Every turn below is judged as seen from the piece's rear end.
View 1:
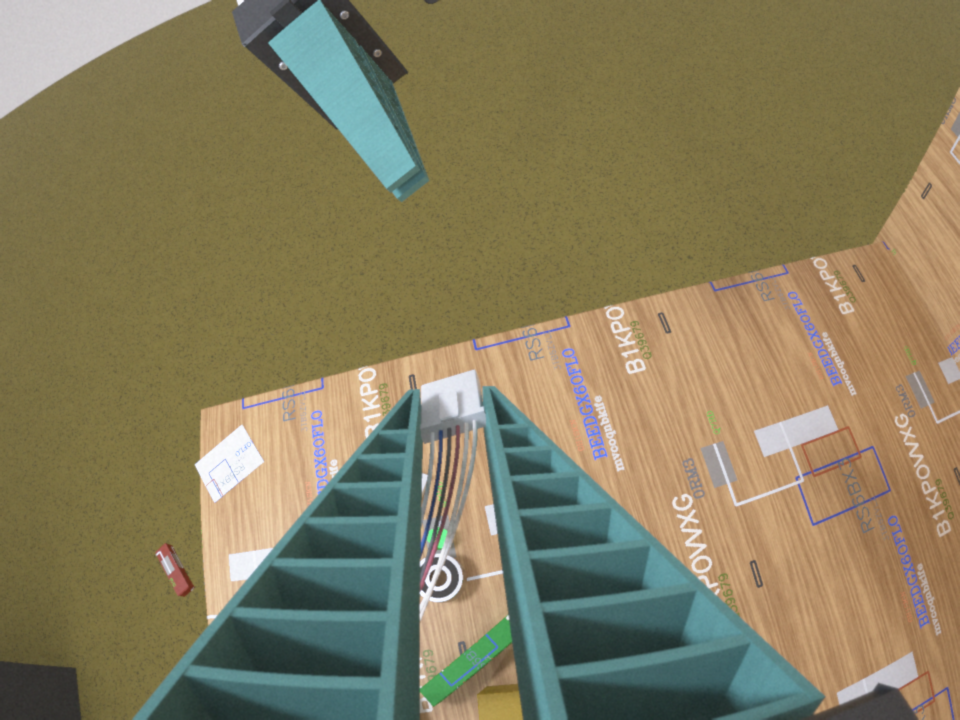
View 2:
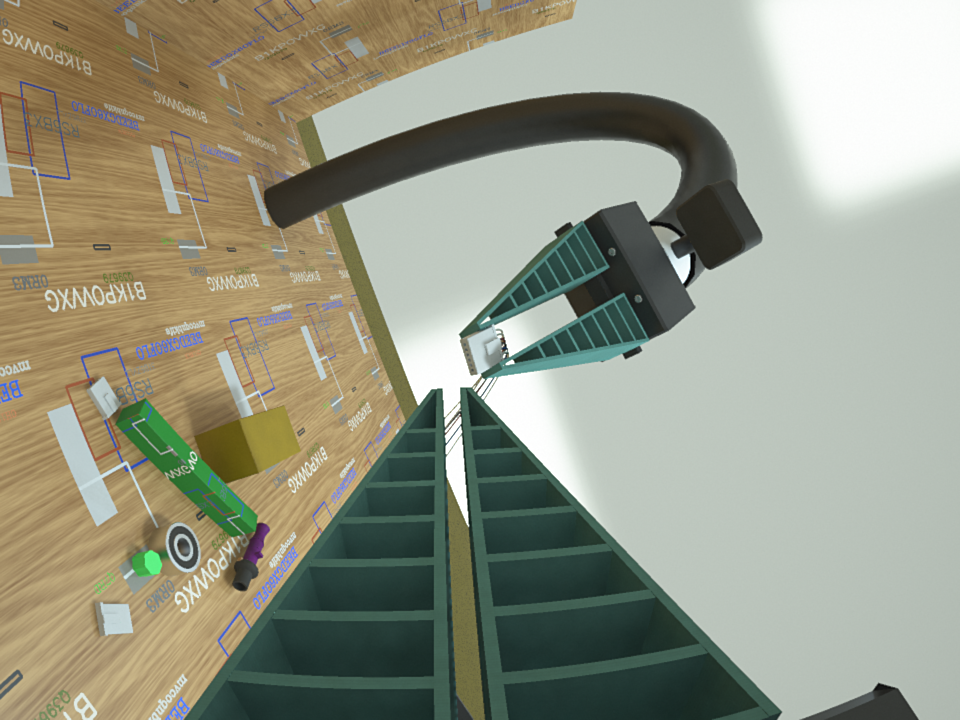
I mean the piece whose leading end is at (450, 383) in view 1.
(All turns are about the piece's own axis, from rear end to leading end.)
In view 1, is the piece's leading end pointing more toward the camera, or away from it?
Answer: Away
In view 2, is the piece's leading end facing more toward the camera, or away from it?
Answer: Toward
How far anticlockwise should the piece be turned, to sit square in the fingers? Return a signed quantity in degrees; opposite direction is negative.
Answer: -16
